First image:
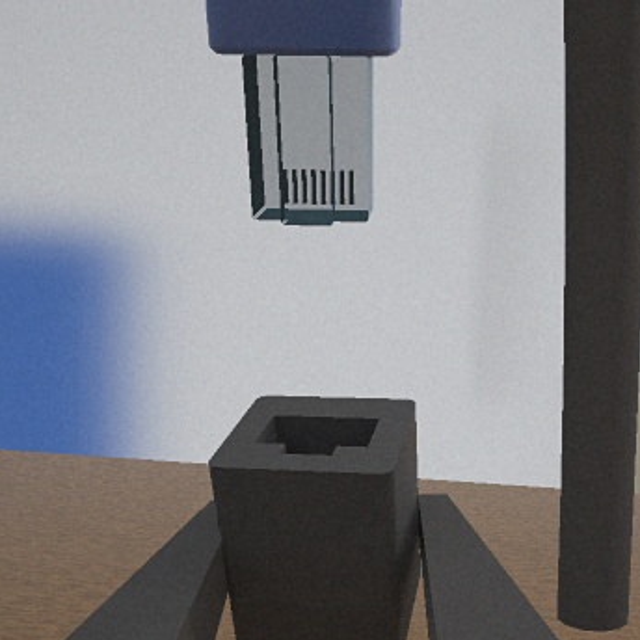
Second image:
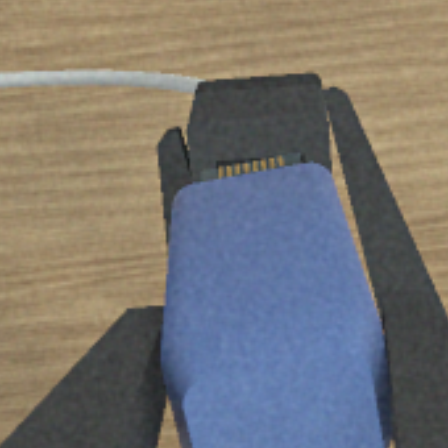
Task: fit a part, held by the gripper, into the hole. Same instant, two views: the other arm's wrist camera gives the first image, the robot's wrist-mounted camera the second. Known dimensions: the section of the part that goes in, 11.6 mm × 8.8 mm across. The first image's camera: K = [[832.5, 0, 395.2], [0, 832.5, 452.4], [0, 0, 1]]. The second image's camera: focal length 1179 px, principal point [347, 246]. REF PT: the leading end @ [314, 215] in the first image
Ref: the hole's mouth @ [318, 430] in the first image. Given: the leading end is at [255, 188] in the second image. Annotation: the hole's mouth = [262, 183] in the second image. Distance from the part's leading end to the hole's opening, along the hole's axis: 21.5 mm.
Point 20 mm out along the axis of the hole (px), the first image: [302, 243]
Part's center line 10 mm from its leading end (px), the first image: [311, 110]
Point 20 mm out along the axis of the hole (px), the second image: [262, 235]
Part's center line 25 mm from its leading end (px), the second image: [265, 268]
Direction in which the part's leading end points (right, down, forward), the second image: [-0.11, -0.36, 0.93]
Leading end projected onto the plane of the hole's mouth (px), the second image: [256, 137]
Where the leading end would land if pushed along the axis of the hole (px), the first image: [329, 406]

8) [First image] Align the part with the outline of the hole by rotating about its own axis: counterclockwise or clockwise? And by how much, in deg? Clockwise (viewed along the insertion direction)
5.6 degrees clockwise

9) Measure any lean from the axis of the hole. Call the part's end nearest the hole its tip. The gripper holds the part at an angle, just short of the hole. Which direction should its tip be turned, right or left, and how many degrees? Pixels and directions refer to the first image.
Right, 2.7 degrees

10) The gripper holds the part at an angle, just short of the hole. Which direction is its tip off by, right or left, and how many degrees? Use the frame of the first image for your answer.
Left, 2.7 degrees

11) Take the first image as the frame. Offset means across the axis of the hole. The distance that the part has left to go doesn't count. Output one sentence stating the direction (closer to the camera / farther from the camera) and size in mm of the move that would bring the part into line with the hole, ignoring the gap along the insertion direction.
Move it 6.3 mm closer to the camera.

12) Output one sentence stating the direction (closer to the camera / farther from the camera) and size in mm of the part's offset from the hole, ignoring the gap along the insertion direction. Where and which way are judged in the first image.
The part is 6.3 mm farther from the camera.

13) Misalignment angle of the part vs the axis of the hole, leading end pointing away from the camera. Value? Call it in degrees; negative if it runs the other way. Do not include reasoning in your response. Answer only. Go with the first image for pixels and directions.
0.6

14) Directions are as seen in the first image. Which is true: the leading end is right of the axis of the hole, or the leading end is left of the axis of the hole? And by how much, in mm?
1.5 mm right
